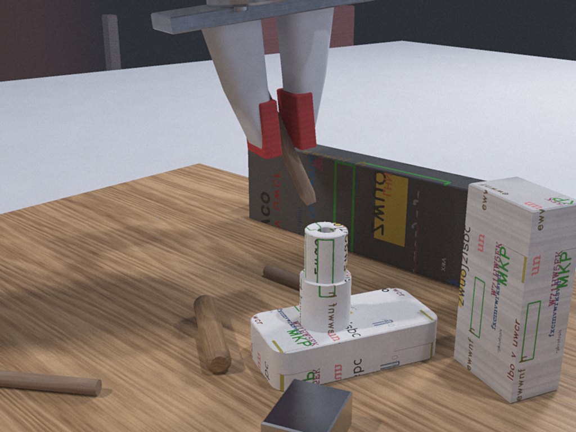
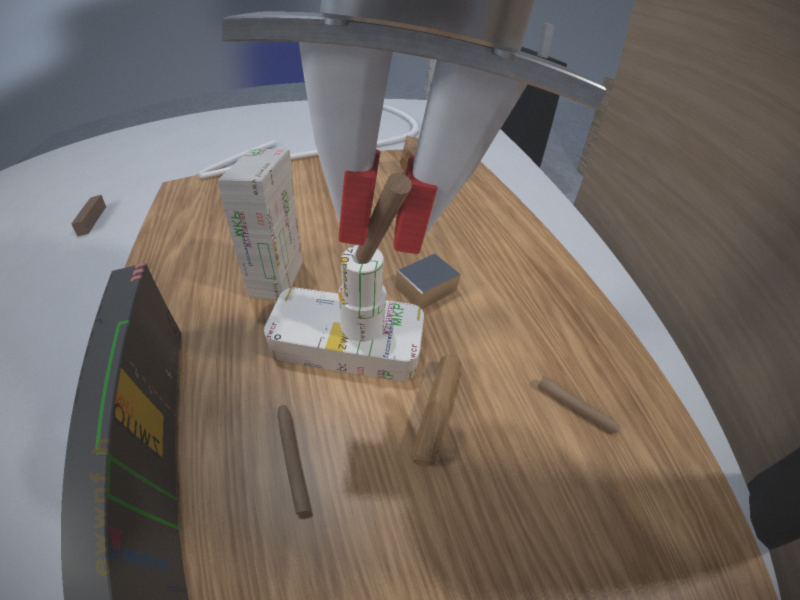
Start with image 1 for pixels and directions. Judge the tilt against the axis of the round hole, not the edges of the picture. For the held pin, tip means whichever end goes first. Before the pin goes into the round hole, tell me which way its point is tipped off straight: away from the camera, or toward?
Toward

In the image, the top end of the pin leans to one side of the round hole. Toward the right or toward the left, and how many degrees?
Toward the left, 25.0°

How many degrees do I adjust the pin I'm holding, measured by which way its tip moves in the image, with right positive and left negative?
-25.0°

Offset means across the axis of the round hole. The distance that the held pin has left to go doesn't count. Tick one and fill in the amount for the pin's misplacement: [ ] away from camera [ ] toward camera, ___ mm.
Away from camera, 8.3 mm

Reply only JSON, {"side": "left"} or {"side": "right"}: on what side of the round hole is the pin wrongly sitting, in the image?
{"side": "left"}

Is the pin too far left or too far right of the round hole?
left
